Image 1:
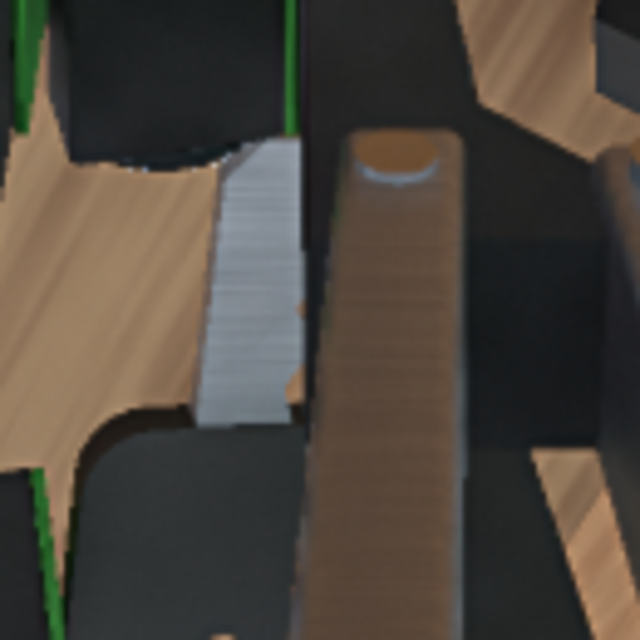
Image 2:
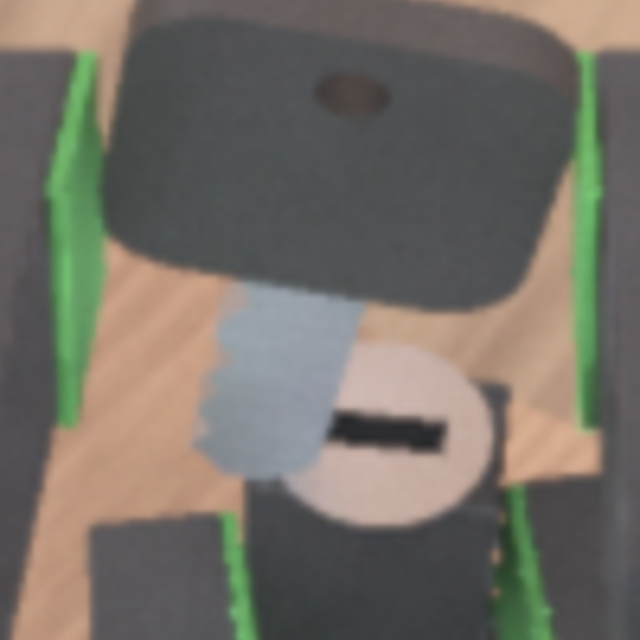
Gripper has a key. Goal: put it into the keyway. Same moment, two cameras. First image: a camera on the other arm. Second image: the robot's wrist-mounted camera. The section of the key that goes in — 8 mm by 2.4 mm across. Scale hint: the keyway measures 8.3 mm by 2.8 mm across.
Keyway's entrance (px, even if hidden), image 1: (165, 117)
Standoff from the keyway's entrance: 0 mm
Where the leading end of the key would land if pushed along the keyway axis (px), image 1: (279, 128)
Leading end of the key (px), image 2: (247, 461)
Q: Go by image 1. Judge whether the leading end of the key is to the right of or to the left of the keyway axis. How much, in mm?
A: 8 mm right
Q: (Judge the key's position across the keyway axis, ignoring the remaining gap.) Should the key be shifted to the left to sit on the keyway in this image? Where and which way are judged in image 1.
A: Yes
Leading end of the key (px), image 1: (279, 133)
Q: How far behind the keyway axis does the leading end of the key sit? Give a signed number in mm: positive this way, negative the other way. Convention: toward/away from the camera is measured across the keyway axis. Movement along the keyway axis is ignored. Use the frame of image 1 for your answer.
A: -2
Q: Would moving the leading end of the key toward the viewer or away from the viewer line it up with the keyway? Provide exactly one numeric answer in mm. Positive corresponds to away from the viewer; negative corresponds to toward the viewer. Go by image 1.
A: 2
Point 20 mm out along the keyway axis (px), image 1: (168, 345)
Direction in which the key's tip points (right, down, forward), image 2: [-0.16, 0.64, 0.75]
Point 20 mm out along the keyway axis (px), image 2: (388, 220)
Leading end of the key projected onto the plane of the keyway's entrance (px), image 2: (247, 465)
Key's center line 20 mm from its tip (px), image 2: (294, 289)
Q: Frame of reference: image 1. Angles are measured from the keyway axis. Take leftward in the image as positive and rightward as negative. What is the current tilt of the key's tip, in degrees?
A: -7°
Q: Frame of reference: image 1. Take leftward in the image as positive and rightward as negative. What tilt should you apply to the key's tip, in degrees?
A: 7°
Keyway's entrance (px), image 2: (379, 431)
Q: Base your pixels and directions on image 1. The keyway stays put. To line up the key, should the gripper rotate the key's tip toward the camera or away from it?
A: Rotate the tip 8° toward the camera.
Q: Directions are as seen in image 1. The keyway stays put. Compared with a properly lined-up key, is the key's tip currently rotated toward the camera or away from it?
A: The tip is rotated 8° away from the camera.
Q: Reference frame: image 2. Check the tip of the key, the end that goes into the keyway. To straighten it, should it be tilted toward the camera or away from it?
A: Toward the camera
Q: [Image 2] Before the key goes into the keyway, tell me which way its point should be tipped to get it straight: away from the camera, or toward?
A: Toward
